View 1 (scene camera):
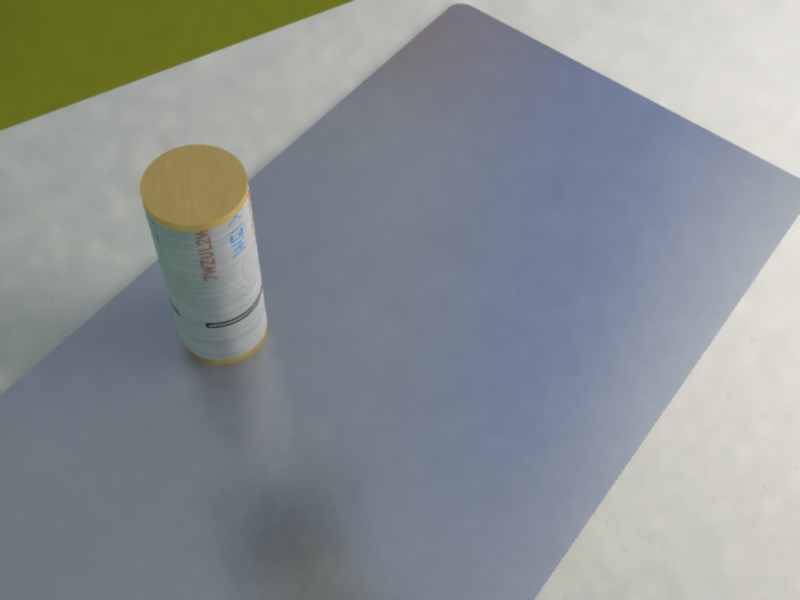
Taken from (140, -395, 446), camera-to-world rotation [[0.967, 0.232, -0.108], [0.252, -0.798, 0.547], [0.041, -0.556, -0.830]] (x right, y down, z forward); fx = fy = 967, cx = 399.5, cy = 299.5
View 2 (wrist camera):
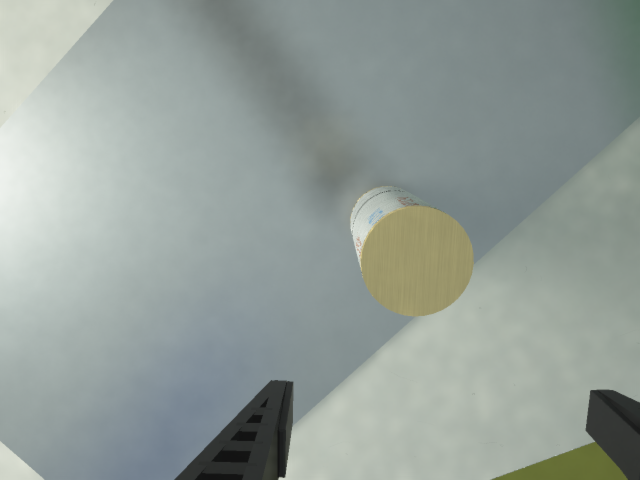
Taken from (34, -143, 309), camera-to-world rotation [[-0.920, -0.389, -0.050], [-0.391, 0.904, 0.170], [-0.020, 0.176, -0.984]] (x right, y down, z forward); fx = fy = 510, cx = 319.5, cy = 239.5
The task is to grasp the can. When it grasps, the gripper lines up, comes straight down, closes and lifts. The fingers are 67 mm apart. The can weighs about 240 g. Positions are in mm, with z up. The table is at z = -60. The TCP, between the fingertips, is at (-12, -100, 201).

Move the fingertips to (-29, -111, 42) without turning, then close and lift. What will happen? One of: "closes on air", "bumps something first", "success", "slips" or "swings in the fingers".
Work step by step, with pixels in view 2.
Open fingertips: (352, 250) and (478, 253)
Their height above the table: 102 mm
Way in: clear.
The fingers overlap it by 32 mm from their tips.
Width at the pads: 53 mm
Once gripped, the pads press on it head-on.
Weight: about 240 g
Center of mass: (398, 238), 2 mm horizontally from the middle of where it's gripped
The pads can hold that.
Answer: success
